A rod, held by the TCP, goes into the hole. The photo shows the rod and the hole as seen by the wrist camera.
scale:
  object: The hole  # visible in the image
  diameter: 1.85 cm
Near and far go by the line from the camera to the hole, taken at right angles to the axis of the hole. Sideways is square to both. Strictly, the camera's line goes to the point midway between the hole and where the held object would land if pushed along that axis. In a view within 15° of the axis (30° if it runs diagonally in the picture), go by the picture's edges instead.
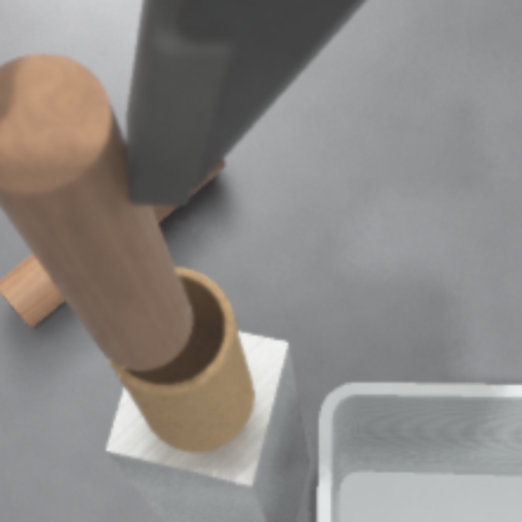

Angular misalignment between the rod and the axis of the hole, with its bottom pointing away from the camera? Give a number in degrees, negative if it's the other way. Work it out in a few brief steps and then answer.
Bottom at [142, 321]
50 mm back along its center line: [75, 198]
If it were straight, that would be at [70, 177]
The difference has a component of 20.7 px closer to the camera
At about 7.5 px/mm, that's 20.7 / 7.5 = 2.8 mm
Its tail end leans asin(2.8 / 50) = 3° that way, so its bottom points farther from the camera
So: 3
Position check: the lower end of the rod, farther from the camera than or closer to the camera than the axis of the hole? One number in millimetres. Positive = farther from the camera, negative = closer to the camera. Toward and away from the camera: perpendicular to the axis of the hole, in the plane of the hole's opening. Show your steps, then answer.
Bottom at [142, 321], hole at [167, 328]
Gap along the axis ≈ 3.1 mm
Pushed straight in, it lands at [145, 328]
Its miss has a component of 9.6 px farther from the camera
Scale that way ≈ 5.95 px/mm
Offset = 9.6 / 5.95 = 1.6 mm
So: 1.6
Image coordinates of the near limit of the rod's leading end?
[162, 365]
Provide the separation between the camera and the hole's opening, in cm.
19.3 cm
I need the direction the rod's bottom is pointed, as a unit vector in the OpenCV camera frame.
[0.16, 0.33, 0.93]
